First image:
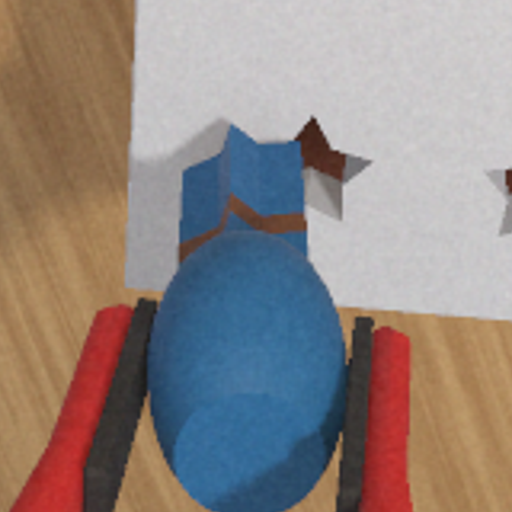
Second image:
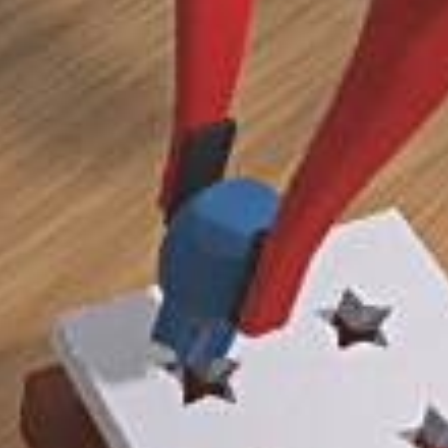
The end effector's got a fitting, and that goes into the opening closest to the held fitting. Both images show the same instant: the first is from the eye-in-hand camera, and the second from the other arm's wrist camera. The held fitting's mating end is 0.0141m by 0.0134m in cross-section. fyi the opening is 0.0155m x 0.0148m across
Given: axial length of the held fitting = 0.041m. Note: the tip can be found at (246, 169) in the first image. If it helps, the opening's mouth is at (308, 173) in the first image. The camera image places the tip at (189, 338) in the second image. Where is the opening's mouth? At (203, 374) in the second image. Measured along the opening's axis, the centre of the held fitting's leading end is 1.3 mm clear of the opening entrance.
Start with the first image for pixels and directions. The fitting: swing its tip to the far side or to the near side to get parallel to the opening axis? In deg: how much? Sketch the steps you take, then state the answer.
If it were straight, the fitting would be seen about 35° from end-on
It's seen about 39° from end-on
Its rear end leans 39 - 35 = 4° to the far side, so its tip points to the near side
Answer: 4° to the far side
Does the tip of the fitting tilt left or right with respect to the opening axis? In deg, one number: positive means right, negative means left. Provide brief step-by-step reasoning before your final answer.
Tip at (246, 169)
30 mm back along its center line: (249, 366)
If it were straight, that would be at (203, 349)
The difference has a component of 47.9 px right
At about 10.29 px/mm, that's 47.9 / 10.29 = 4.7 mm
Its rear end leans asin(4.7 / 30) = 9° that way, so its tip points left
Answer: -9
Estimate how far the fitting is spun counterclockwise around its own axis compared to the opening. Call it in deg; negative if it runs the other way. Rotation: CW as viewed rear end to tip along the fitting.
+17
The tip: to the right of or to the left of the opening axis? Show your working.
Tip at (246, 169), opening at (308, 173)
Gap along the axis ≈ 1.3 mm
Pushed straight in, it lands at (247, 162)
Its miss has a component of 61.0 px left
Scale that way ≈ 8.38 px/mm
Offset = 61.0 / 8.38 = 7.3 mm
Answer: left
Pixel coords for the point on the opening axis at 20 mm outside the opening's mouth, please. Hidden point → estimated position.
(290, 284)
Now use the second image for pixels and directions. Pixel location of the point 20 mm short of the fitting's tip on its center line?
(211, 283)
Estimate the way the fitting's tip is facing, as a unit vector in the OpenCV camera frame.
[-0.12, 0.39, 0.91]
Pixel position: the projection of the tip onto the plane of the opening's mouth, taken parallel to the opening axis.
(187, 342)
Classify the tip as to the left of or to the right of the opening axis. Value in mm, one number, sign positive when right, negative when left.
-4.3
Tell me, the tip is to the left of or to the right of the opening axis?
left
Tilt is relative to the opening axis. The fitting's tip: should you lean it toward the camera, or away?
toward
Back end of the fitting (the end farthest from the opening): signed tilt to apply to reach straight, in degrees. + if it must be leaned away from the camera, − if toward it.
9°
